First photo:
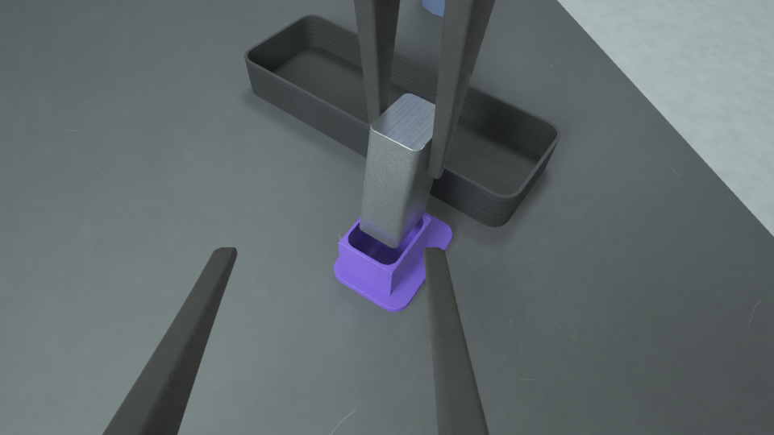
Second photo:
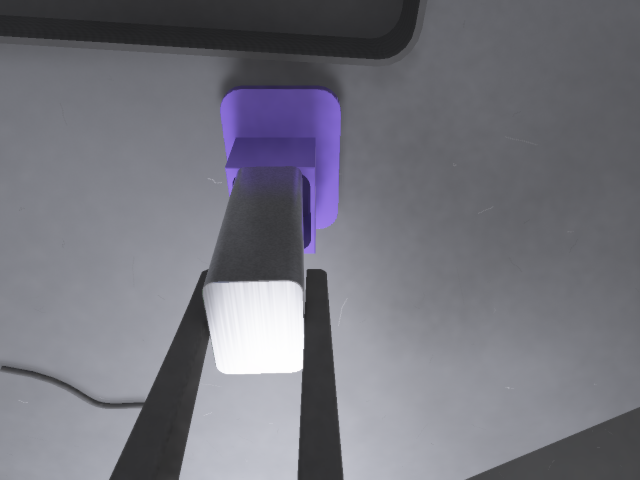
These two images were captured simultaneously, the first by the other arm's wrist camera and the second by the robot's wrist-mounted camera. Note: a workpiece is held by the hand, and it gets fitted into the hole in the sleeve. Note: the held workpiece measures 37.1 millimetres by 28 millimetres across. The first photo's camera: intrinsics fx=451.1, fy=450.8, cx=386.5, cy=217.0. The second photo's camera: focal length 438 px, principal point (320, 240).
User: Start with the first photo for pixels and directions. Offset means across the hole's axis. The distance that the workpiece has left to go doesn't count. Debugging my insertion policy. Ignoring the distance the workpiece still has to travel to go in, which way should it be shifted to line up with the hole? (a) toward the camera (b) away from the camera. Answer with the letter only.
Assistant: a
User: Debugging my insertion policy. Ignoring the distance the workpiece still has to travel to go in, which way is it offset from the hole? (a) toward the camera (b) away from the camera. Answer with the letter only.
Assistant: b
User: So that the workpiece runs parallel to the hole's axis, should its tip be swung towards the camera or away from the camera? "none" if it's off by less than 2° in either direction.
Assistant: away
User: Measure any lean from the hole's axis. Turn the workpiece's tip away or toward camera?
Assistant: away
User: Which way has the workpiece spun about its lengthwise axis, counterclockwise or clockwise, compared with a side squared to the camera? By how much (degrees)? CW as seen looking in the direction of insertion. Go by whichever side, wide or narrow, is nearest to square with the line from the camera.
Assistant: clockwise, 23°
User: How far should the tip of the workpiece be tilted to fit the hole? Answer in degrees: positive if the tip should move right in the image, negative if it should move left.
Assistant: +4°
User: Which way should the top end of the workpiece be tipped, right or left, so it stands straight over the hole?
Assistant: It should be tipped left.
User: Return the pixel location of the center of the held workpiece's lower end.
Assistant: (392, 219)
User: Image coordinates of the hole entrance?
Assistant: (386, 230)
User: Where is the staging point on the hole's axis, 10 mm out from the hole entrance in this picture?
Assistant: (387, 220)
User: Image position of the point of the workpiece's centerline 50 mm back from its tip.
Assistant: (403, 161)
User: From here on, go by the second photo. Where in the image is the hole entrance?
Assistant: (273, 213)
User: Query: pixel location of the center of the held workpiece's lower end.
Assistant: (271, 205)
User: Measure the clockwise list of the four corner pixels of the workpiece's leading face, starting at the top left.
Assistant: (235, 166), (301, 165), (303, 239), (243, 240)
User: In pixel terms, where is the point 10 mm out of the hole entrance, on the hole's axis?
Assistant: (271, 226)
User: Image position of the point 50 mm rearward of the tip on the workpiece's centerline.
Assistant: (263, 273)
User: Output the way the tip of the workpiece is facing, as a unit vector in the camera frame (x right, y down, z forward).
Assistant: [-0.04, -0.54, 0.84]
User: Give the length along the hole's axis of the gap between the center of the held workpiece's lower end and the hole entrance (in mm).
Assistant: 3 mm
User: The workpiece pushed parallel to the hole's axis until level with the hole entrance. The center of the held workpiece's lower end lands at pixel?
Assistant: (272, 201)
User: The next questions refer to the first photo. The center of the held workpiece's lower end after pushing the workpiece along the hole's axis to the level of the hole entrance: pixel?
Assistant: (391, 222)
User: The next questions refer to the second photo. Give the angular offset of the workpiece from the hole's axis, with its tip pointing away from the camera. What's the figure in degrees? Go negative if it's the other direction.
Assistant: 5
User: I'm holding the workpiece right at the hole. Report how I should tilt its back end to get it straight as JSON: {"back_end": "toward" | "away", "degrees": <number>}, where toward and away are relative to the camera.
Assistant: {"back_end": "away", "degrees": 5}
